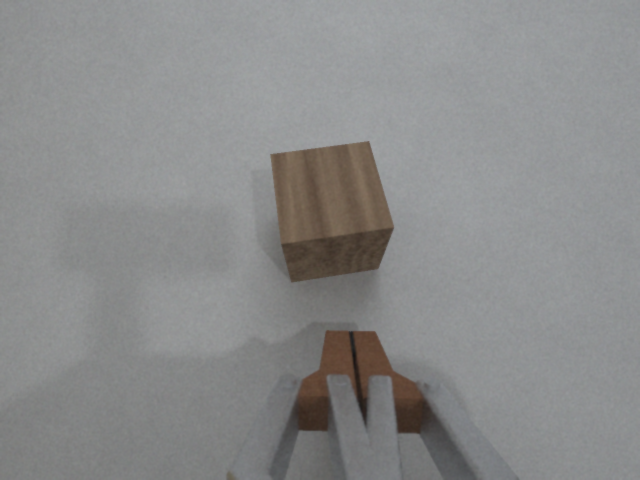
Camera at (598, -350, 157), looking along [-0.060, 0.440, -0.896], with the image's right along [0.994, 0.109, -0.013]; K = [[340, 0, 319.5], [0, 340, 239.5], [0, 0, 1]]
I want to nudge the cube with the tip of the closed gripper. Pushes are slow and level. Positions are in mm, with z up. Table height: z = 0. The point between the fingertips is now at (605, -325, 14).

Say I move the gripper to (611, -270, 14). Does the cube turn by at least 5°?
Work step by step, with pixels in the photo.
The push goes from (350, 343) to (369, 225).
In the photo, it goes mostly up.
The center of mass is at (328, 215). Projected to the push's height, it's at (327, 223).
The push's line passes right of the center of mass.
Pushing up, right of the center of mass, turns it counterclockwise.
Answer: Yes
